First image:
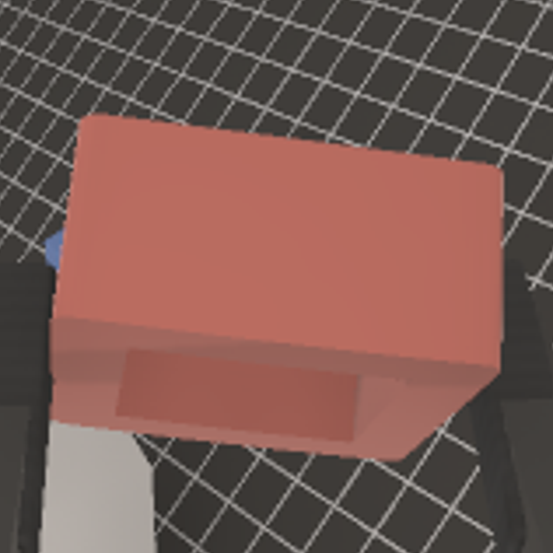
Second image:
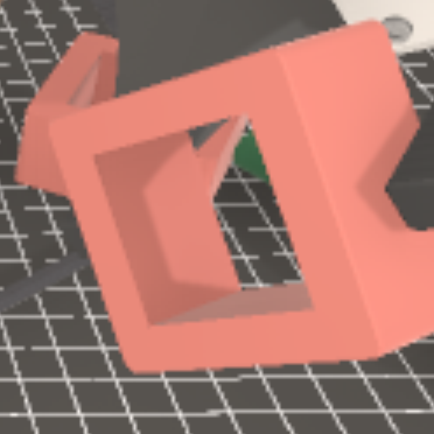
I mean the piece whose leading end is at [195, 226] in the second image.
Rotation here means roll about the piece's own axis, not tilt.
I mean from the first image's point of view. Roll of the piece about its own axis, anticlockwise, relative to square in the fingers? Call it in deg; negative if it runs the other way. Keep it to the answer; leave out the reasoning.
-5
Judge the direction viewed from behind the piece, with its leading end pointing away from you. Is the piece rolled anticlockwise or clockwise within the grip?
clockwise
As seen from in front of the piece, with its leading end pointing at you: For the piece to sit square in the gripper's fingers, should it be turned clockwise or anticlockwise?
clockwise
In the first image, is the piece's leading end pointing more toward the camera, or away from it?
away
